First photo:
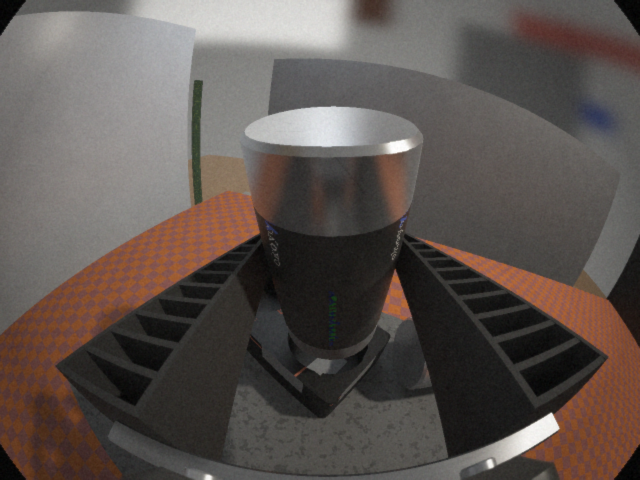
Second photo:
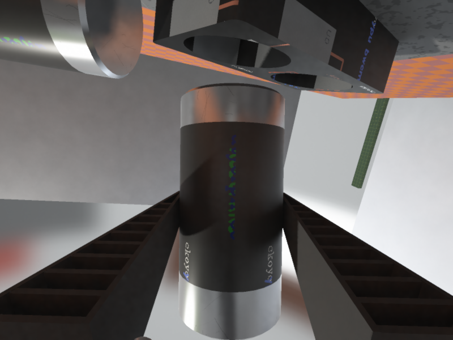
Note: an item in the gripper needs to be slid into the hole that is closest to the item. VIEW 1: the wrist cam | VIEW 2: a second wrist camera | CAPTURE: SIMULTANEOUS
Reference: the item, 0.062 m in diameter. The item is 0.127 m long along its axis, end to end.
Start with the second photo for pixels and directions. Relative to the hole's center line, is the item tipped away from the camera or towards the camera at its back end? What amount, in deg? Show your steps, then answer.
If it were straight, the item would be seen about 87° from end-on
It's seen about 75° from end-on
Its back end leans 87 - 75 = 12° towards the camera, so its leading end points away from the camera
Final answer: towards, 12°
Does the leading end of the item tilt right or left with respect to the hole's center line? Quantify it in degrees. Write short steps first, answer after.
Leading end at (232, 99)
50 mm back along its center line: (231, 181)
If it were straight, that would be at (219, 177)
The difference has a component of 11.6 px right
At about 1.58 px/mm, that's 11.6 / 1.58 = 7.3 mm
Its back end leans asin(7.3 / 50) = 8° that way, so its leading end points left
Final answer: left, 8°
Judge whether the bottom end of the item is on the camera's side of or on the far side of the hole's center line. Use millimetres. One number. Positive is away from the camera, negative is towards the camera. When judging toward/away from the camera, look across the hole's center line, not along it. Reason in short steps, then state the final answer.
The second photo: leading end at (232, 99), hole at (237, 54)
The first photo: leading end at (331, 319), hole at (328, 338)
Let g be the gap along the axis, d the offset away from the second photo's camera, and s the offset to the right in the second photo
s ≈ 1.7 mm
In the second photo it looks 24.5 mm out along the axis: 0.98 g + 0.21 d = 24.5
In the first photo it looks 13.9 mm out along the axis: 0.61 g + 0.78 d - 0.15 s = 13.9
Solving: g = 25.4 mm, d = -1.7 mm
Final answer: -1.7
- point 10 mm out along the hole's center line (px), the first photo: (330, 330)
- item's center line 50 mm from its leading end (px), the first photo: (332, 272)
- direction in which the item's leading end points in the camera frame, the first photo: [0.03, 0.75, 0.66]
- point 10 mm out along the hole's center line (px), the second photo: (234, 72)
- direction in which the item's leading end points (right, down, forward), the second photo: [0.01, -1.00, -0.02]
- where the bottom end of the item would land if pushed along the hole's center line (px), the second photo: (240, 54)
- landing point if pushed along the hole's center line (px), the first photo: (326, 340)
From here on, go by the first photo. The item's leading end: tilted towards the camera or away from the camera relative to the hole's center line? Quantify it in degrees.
away, 14°
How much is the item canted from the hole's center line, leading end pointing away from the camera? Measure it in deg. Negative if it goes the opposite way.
14
